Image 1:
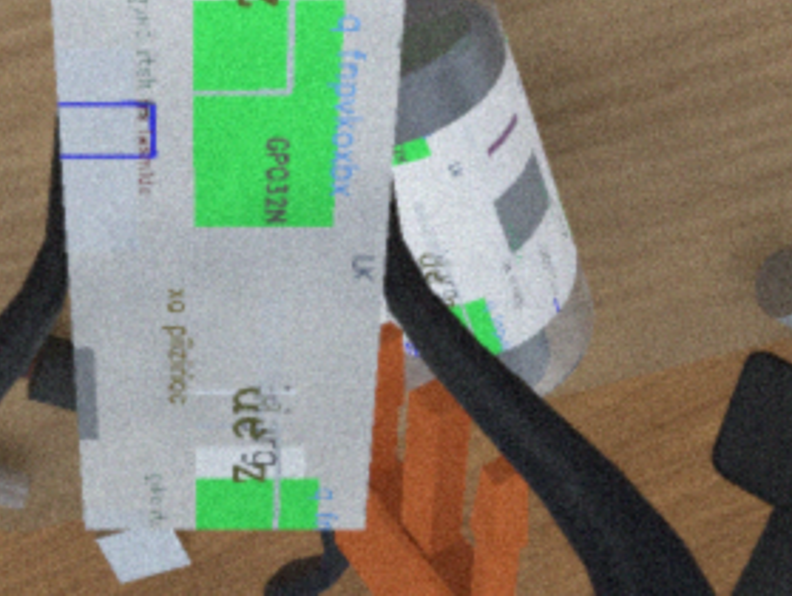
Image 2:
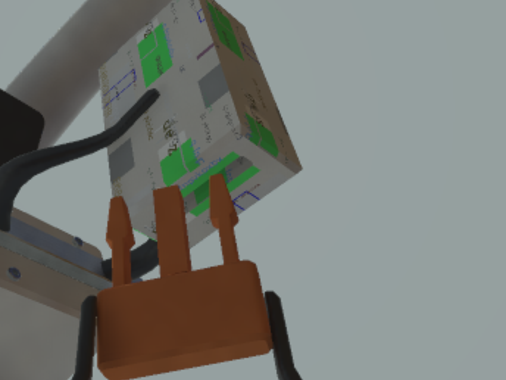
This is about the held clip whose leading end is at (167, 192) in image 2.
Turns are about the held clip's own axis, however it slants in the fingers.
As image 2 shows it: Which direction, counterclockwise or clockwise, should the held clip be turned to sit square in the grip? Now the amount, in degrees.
13.9° clockwise

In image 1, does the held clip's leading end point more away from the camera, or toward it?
toward
